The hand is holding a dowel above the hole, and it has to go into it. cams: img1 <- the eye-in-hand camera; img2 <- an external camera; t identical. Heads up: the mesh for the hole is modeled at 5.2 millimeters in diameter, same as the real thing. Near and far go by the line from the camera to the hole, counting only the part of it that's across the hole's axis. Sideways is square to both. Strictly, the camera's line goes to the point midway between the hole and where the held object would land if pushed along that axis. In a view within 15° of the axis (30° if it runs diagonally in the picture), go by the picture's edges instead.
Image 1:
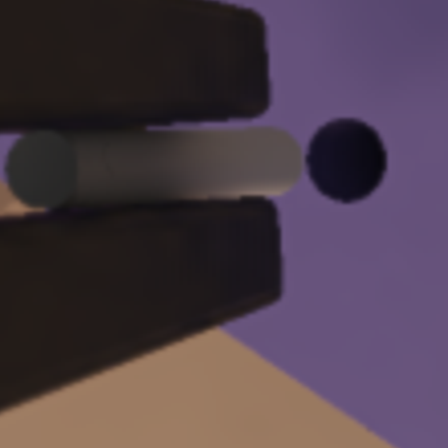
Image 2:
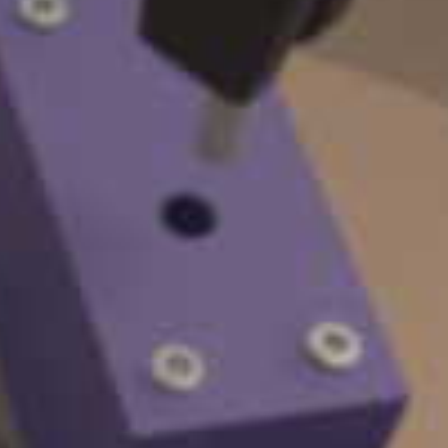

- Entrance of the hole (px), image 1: [346, 160]
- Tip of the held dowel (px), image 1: [271, 161]
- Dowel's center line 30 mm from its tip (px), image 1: [54, 169]
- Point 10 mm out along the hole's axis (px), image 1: [288, 164]
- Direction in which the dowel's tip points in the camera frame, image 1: [0.41, -0.01, 0.91]
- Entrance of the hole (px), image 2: [188, 216]
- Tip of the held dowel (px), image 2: [215, 147]
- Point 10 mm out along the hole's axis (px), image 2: [209, 152]
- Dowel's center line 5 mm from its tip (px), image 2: [226, 114]
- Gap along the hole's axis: 11.4 mm
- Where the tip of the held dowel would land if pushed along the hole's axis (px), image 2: [191, 220]
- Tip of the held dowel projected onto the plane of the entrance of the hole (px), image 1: [338, 157]
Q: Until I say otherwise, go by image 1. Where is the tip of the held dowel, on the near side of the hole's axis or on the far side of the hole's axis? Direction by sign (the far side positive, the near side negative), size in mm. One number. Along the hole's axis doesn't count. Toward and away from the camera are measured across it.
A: 0.5
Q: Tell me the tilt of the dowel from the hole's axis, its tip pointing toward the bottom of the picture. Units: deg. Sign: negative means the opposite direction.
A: 1
